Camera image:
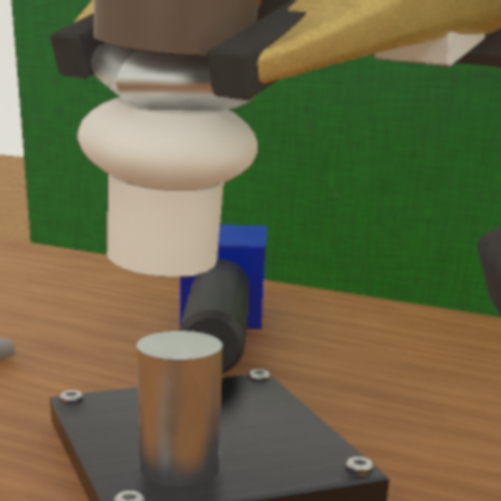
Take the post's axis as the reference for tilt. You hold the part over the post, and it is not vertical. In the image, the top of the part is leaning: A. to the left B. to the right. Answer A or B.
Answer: B
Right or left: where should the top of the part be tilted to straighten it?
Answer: left
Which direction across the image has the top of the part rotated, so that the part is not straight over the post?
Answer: Right
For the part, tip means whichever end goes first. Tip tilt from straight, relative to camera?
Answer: 5.6° away from the camera.
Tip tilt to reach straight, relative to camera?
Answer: 5.6° toward the camera.
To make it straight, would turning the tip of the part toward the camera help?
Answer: Yes
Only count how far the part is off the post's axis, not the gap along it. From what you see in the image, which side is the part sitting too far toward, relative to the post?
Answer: The left
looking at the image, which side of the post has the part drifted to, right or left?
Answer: left
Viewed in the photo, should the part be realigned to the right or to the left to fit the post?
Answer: Right
